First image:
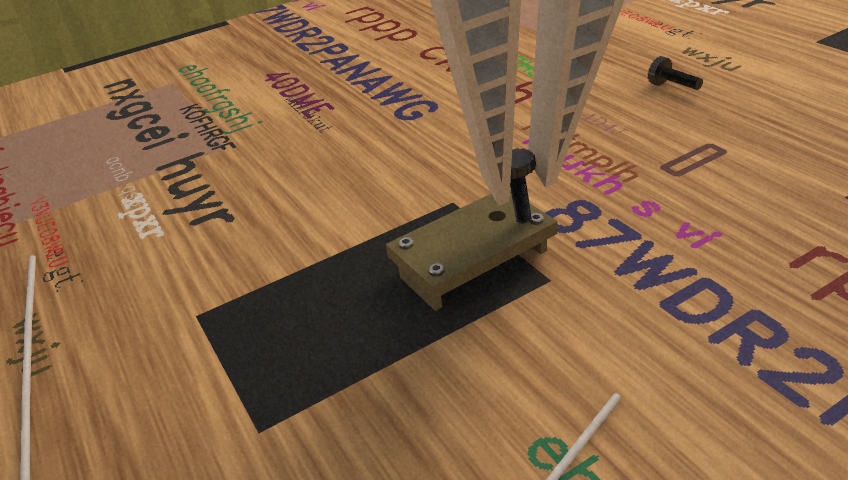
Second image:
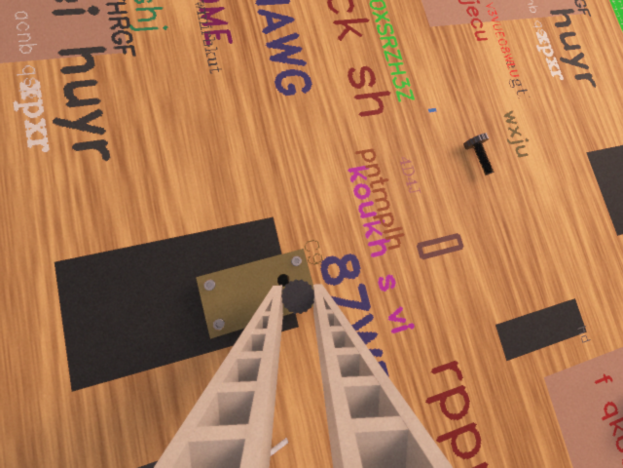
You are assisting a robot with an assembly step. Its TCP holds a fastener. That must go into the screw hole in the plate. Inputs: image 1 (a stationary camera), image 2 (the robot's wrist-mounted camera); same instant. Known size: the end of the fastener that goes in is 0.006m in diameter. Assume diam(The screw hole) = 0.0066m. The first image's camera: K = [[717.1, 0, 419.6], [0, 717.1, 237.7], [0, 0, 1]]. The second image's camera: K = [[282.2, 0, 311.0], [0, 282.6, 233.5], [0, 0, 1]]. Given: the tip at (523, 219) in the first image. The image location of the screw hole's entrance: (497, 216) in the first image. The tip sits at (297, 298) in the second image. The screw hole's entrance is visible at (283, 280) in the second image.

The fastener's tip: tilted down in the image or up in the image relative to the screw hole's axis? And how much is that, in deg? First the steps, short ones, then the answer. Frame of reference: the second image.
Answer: Tip at (297, 298)
20 mm back along its center line: (298, 296)
If it were straight, that would be at (302, 301)
The difference has a component of 4.4 px up in the image
At about 2.33 px/mm, that's 4.4 / 2.33 = 1.9 mm
Its rear end leans asin(1.9 / 20) = 5° that way, so its tip points down in the image
So: down, 5 degrees
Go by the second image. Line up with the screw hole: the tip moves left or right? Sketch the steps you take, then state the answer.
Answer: Tip at (297, 298), screw hole at (283, 280)
Gap along the axis ≈ 2.2 mm
Pushed straight in, it lands at (296, 297)
Its miss has a component of 13.3 px right
Scale that way ≈ 1.94 px/mm
Offset = 13.3 / 1.94 = 6.9 mm
So: left
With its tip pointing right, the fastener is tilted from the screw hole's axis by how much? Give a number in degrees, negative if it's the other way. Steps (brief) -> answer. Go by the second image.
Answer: Tip at (297, 298)
20 mm back along its center line: (298, 296)
If it were straight, that would be at (302, 301)
The difference has a component of 4.0 px left
At about 2.26 px/mm, that's 4.0 / 2.26 = 1.8 mm
Its rear end leans asin(1.8 / 20) = 5° that way, so its tip points right
So: 5
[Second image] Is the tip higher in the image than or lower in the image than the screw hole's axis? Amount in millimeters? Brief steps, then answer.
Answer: Tip at (297, 298), screw hole at (283, 280)
Gap along the axis ≈ 2.2 mm
Pushed straight in, it lands at (296, 297)
Its miss has a component of 17.8 px down in the image
Scale that way ≈ 1.98 px/mm
Offset = 17.8 / 1.98 = 9.0 mm
So: lower, 9.0 mm
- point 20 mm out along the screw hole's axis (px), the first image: (495, 170)
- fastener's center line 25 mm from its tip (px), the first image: (514, 159)
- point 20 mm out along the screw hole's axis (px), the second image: (286, 280)
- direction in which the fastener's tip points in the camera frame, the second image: [-0.07, 0.25, 0.97]
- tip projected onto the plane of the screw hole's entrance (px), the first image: (523, 224)
